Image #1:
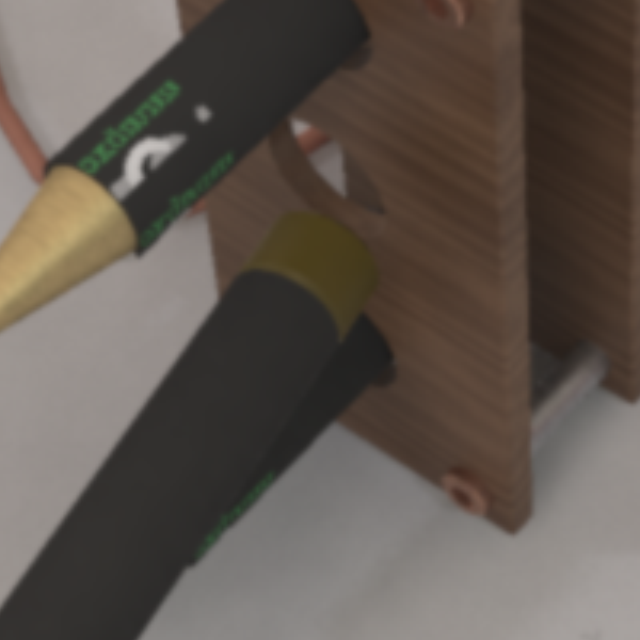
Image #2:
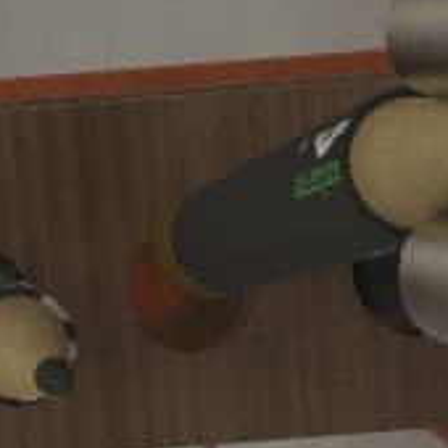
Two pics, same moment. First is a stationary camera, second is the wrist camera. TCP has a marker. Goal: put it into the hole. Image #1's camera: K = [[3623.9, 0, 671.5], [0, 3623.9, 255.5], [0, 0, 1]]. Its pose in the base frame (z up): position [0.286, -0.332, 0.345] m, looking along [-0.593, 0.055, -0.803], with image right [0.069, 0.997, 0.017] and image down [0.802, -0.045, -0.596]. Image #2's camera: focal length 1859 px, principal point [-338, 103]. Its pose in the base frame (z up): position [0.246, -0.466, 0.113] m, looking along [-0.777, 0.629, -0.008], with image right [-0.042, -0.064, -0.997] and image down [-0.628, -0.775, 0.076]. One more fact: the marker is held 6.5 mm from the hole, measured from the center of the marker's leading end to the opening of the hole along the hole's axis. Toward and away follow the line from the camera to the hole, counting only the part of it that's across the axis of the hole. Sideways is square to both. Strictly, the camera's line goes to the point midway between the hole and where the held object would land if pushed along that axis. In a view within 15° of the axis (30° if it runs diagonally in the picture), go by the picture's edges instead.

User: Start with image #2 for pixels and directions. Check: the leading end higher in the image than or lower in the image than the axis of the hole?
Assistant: Higher
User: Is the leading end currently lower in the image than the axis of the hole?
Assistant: No
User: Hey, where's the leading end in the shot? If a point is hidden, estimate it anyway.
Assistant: [205, 245]
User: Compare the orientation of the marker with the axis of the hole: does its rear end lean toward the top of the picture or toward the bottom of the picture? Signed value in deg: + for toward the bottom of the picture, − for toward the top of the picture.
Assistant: -9
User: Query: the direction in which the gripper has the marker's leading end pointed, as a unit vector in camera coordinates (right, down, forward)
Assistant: [0.05, 0.17, 0.98]
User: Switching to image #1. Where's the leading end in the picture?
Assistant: [330, 248]
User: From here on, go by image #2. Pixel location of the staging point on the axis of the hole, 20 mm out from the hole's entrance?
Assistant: [245, 311]
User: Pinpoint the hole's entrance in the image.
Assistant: [191, 288]
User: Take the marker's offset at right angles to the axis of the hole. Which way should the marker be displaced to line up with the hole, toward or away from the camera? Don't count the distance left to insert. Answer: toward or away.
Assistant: away
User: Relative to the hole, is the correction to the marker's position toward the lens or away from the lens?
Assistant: Away from the lens
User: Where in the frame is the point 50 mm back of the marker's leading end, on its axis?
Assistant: [335, 195]
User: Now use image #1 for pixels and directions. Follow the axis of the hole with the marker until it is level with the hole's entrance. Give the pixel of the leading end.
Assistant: [370, 207]
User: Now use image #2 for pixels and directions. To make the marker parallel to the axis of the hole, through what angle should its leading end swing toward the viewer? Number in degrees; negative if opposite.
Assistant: 7
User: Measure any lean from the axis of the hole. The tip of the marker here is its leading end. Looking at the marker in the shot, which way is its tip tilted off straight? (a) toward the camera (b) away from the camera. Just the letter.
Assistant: b
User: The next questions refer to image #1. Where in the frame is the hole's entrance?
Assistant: [326, 179]
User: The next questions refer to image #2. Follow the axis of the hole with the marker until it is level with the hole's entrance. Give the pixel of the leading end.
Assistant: [189, 239]
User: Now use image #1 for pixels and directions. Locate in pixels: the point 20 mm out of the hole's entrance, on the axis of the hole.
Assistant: [198, 304]
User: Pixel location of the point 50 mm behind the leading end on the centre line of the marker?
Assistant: [73, 617]
